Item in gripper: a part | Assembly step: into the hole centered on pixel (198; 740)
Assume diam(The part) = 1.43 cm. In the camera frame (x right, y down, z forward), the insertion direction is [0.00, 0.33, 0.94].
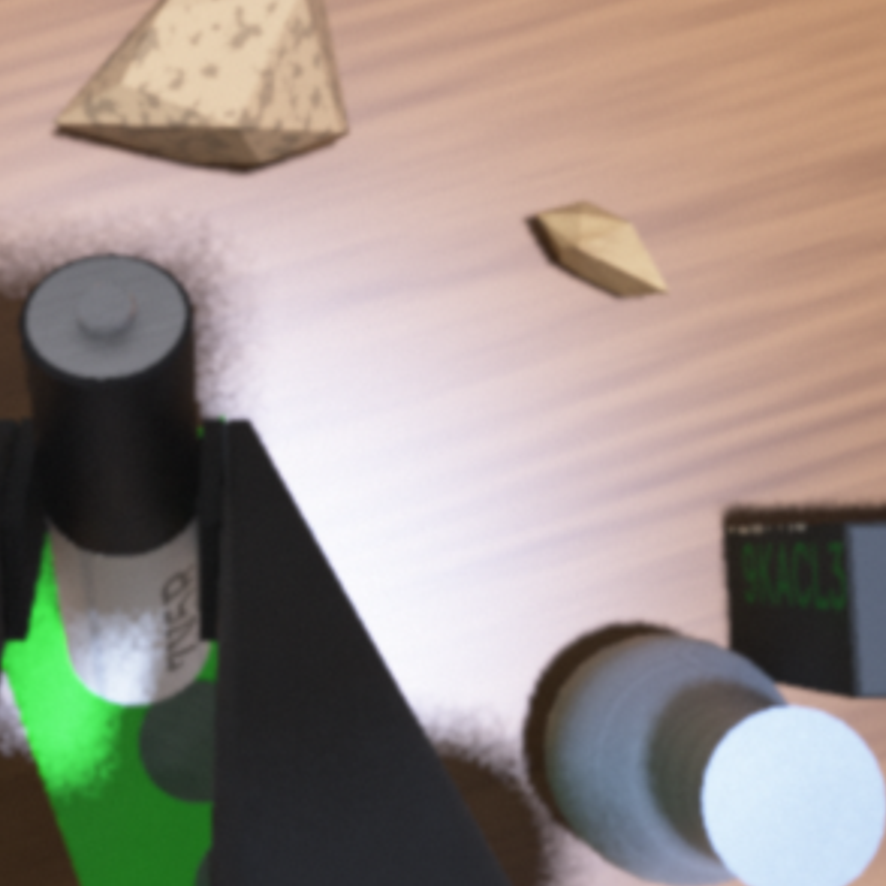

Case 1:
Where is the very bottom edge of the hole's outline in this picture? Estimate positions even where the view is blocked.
(198, 803)

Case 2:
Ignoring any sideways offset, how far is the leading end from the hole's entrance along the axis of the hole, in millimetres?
Can't tell exactly from nearly end-on: roughly 30 to 56 mm. A side view would settle it.

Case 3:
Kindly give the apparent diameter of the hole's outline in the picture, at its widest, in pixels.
125 px

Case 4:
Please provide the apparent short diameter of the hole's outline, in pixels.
121 px

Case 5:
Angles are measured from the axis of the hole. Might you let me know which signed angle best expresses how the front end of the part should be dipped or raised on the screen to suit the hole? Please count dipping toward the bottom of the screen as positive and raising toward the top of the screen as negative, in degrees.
-24°

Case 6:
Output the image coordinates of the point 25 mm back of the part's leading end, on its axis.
(123, 495)

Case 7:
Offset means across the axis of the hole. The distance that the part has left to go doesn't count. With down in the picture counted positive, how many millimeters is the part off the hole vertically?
-5.2 mm

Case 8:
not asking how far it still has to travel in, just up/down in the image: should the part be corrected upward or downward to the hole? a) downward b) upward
a

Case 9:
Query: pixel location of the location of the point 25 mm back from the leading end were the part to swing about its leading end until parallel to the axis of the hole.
(122, 602)

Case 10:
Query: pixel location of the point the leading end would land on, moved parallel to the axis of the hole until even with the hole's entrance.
(160, 696)

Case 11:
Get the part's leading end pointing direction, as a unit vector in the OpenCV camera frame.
[0.01, 0.68, 0.73]
